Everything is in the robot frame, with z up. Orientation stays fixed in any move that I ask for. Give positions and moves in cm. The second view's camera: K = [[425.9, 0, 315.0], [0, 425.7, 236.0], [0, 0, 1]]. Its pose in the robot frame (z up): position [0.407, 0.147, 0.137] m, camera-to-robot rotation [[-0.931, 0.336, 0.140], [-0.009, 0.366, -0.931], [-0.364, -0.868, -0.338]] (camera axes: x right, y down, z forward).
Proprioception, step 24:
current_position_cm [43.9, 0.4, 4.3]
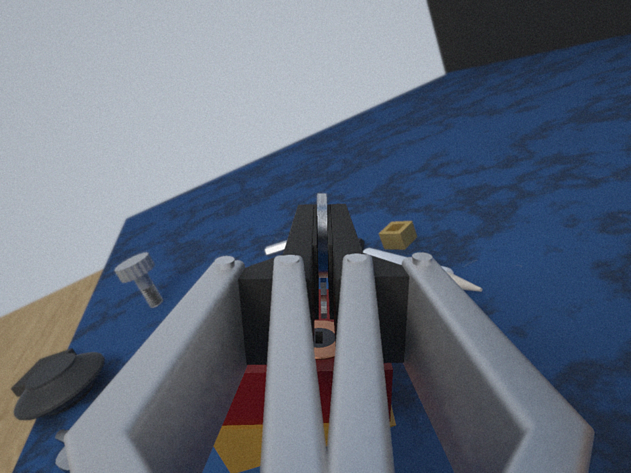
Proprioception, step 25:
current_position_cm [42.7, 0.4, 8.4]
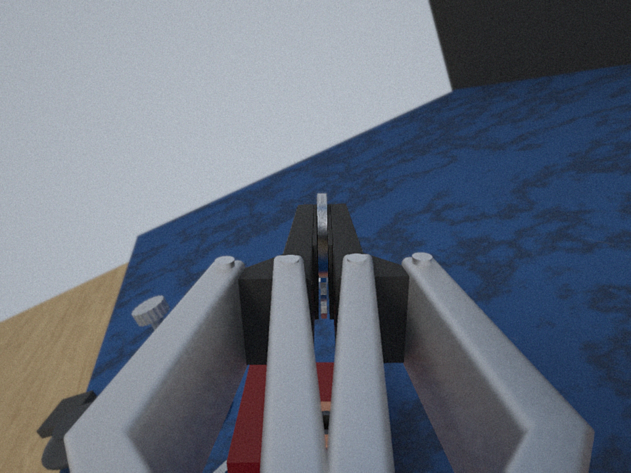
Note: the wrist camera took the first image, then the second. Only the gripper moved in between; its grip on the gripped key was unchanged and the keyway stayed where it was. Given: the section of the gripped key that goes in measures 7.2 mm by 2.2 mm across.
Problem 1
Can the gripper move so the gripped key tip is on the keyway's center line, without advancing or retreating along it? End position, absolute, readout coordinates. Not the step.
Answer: [42.7, 0.4, 8.4]
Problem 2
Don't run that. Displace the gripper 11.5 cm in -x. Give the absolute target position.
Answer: [31.2, 0.4, 8.4]
